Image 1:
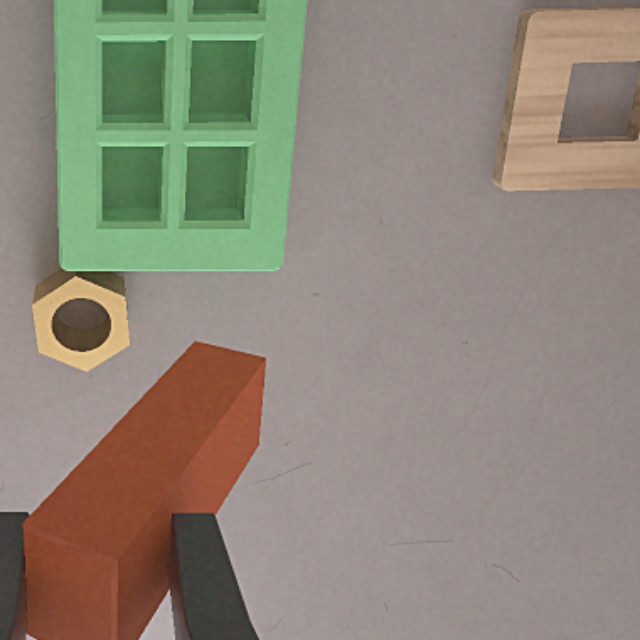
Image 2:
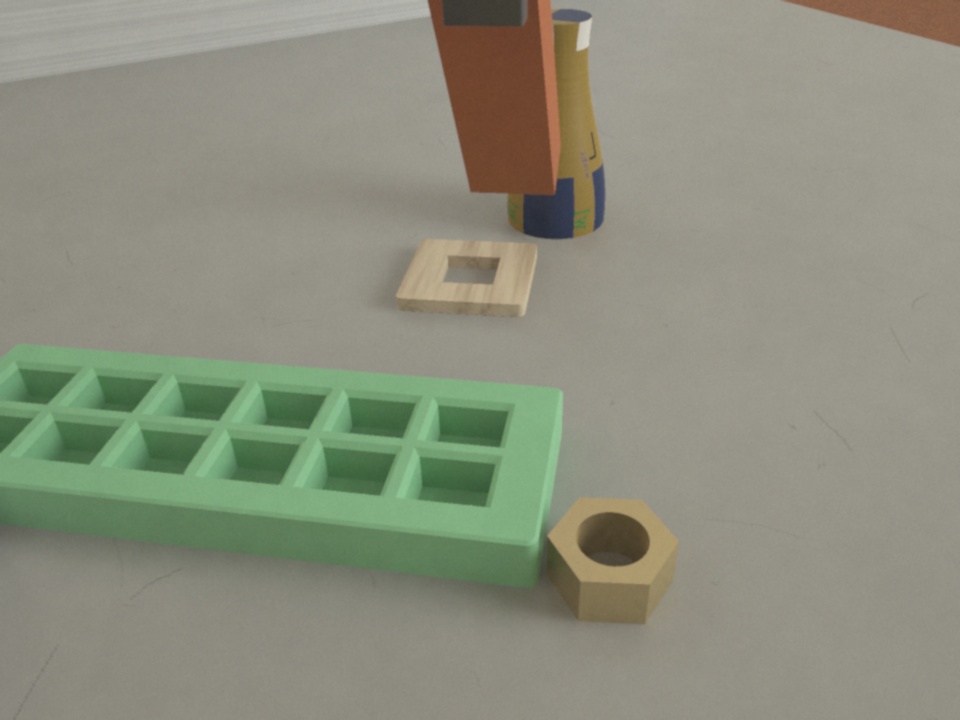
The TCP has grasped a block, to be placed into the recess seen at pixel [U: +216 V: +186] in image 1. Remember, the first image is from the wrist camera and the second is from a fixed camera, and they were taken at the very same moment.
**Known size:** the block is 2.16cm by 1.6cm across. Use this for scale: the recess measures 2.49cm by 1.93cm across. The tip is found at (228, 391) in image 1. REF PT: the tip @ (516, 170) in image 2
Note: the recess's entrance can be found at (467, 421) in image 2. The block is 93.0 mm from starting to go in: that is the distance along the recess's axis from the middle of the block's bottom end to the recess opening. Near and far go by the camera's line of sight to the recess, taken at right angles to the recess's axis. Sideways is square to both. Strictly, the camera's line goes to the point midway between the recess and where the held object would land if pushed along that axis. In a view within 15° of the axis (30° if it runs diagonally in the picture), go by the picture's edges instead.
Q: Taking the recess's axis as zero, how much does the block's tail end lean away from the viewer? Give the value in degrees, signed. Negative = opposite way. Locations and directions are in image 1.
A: -12
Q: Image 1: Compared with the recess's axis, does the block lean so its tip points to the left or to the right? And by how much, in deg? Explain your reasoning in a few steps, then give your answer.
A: Tip at (228, 391)
50 mm back along its center line: (125, 526)
If it were straight, that would be at (274, 556)
The difference has a component of 131.7 px to the left
At about 6.02 px/mm, that's 131.7 / 6.02 = 21.9 mm
Its tail end leans asin(21.9 / 50) = 26° that way, so its tip points to the right
=> Right, 26°
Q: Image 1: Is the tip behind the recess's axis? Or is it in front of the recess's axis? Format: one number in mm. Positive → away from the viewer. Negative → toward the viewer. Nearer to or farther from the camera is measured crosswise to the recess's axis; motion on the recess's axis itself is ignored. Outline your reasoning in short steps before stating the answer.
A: Image 1: tip at (228, 391), recess at (216, 186)
Image 2: tip at (516, 170), recess at (467, 421)
Let g be the gap along the axis, d the offset away from image 1's camera, and s the offset to the right in image 1
s ≈ -15.3 mm
In image 1 it looks 41.9 mm out along the axis: 0.32 g + 0.94 d + 0.09 s = 41.9
In image 2 it looks 63.9 mm out along the axis: 0.78 g + 0.09 d + 0.62 s = 63.9
Solving: g = 92.4 mm, d = 14.6 mm
=> 14.6
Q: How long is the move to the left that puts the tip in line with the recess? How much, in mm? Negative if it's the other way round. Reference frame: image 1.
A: -15.3
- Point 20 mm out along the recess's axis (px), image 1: (226, 206)
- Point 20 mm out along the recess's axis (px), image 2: (464, 372)
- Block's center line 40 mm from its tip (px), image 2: (499, 51)
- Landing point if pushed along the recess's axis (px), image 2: (518, 444)
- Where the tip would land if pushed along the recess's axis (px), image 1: (185, 240)
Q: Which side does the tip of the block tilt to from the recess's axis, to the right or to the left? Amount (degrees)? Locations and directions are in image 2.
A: Right, 6°
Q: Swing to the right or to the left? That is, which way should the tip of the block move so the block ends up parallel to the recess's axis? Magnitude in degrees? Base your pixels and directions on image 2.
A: Left, 6°
